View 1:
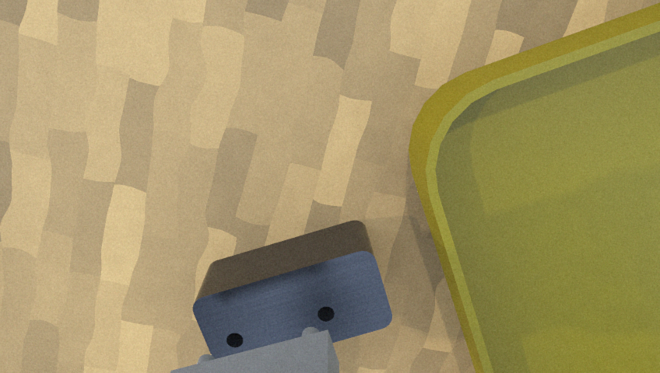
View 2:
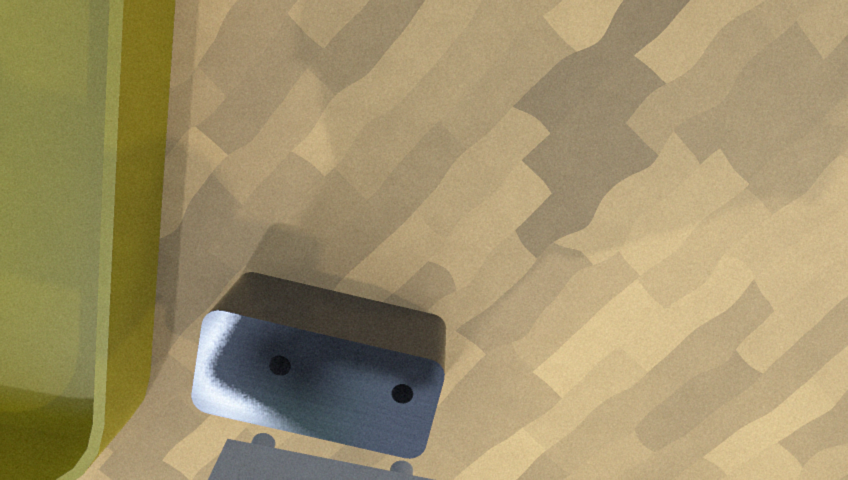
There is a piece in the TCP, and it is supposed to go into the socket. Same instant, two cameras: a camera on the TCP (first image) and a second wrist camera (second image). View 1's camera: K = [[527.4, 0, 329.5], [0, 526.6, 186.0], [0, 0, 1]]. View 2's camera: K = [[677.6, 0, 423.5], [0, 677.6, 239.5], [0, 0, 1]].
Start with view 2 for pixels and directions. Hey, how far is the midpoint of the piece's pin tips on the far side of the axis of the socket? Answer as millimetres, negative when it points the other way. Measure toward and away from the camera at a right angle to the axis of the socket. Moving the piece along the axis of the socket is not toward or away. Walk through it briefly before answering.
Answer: View 2: tip at [333, 454], socket at [341, 379]
View 1: tip at [259, 347], socket at [280, 327]
Let g be the gap along the axis, d the offset away from view 2's camera, and s the offset to the right in view 2
s ≈ 2.9 mm
In view 2 it looks 13.5 mm out along the axis: 0.5 g + 0.87 d - 0.02 s = 13.5
In view 1 it looks 4.9 mm out along the axis: 0.53 g - 0.81 d + 0.27 s = 4.9
Solving: g = 16.8 mm, d = 5.9 mm
Answer: 5.9

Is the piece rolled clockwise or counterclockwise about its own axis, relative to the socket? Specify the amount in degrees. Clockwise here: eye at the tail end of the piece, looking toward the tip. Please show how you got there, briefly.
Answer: Across its tip, its midline runs from [253, 438] to [412, 470]
Matched to the socket, that would run from [253, 438] to [412, 470]
So it's rolled about 0°
Answer: 0°

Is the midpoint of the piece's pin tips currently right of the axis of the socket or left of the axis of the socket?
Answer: Right

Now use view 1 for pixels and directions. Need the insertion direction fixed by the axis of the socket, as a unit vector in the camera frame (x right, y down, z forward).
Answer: [-0.04, -0.29, 0.96]

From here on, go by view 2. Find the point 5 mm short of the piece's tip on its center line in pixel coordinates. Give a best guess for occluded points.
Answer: [330, 471]

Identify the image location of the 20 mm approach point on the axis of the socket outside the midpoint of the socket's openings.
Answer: [323, 433]

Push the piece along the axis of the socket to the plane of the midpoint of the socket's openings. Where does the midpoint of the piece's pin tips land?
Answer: [347, 407]

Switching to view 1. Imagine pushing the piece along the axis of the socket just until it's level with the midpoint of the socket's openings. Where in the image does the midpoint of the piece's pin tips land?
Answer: [264, 311]

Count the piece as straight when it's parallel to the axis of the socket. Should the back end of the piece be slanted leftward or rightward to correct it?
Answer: It should be slanted rightward.

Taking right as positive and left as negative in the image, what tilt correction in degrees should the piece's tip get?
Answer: -2°
